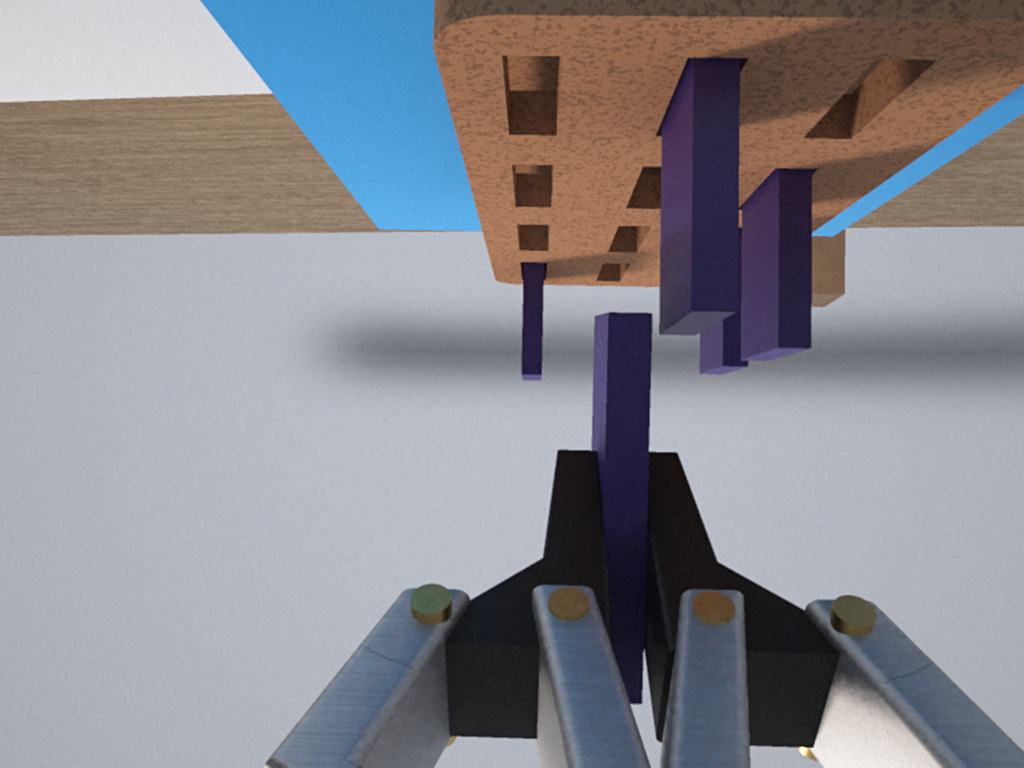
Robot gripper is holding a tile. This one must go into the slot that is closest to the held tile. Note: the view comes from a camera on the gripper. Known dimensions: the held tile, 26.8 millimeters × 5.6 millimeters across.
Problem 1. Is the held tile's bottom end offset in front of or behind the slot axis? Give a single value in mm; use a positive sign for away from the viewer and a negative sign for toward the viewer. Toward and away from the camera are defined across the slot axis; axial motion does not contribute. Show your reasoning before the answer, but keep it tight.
Leading end at (620, 314), slot at (532, 100)
Gap along the axis ≈ 28.7 mm
Pushed straight in, it lands at (623, 116)
Its miss has a component of 16.5 px away from the viewer
Scale that way ≈ 2.61 px/mm
Offset = 16.5 / 2.61 = 6.3 mm
=> 6.3
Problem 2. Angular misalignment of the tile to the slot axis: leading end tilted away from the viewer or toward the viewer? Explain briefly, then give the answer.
If it were straight, the tile would be seen about 82° from end-on
It's seen about 89° from end-on
Its tail end leans 89 - 82 = 7° away from the viewer, so its leading end points toward the viewer
=> Toward
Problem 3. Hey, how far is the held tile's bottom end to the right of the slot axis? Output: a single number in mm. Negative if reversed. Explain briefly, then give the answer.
Leading end at (620, 314), slot at (532, 100)
Gap along the axis ≈ 28.7 mm
Pushed straight in, it lands at (623, 116)
Its miss has a component of 91.2 px to the right
Scale that way ≈ 7.12 px/mm
Offset = 91.2 / 7.12 = 12.8 mm
=> 12.8
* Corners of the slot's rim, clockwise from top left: (502, 55), (562, 56), (556, 135), (509, 134)
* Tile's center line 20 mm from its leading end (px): (617, 453)
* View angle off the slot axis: 69 degrees
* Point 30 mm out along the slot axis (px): (528, 316)
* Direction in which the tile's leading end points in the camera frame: [0.02, -1.00, -0.06]
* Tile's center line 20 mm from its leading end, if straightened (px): (618, 455)
